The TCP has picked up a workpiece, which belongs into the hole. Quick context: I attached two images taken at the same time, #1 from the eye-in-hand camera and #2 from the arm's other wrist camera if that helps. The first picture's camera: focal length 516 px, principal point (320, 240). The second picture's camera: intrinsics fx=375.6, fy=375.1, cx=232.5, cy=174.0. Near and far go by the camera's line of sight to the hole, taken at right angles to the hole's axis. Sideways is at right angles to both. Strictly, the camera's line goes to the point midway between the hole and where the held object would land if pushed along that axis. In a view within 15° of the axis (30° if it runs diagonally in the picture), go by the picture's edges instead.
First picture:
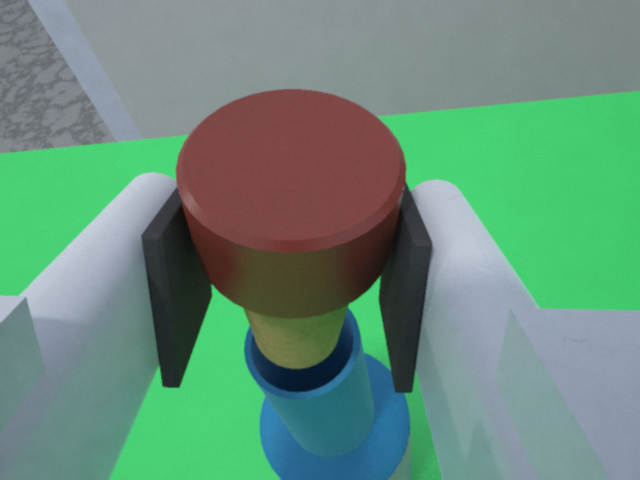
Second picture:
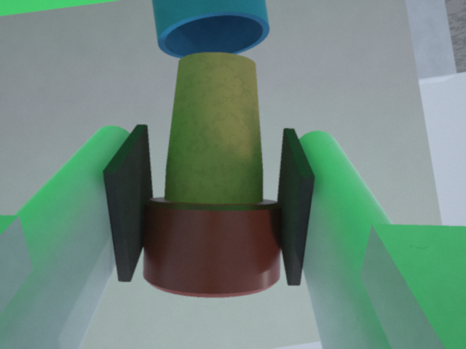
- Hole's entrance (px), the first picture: (301, 341)
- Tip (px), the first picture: (297, 328)
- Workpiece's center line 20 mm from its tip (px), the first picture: (295, 272)
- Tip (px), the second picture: (217, 64)
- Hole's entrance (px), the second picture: (214, 39)
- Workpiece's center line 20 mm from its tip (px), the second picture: (215, 155)
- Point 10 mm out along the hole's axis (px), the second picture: (220, 83)
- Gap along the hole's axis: 5.8 mm
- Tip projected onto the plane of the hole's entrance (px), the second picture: (213, 39)
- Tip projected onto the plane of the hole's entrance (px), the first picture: (302, 340)
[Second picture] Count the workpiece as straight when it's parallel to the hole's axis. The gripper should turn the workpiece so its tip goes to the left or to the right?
So the tip goes to the left.
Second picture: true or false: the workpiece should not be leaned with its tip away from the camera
false
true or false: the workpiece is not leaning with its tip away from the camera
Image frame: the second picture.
true
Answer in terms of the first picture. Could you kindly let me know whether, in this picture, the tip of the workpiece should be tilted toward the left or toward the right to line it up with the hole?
The tip should be tilted toward the right.
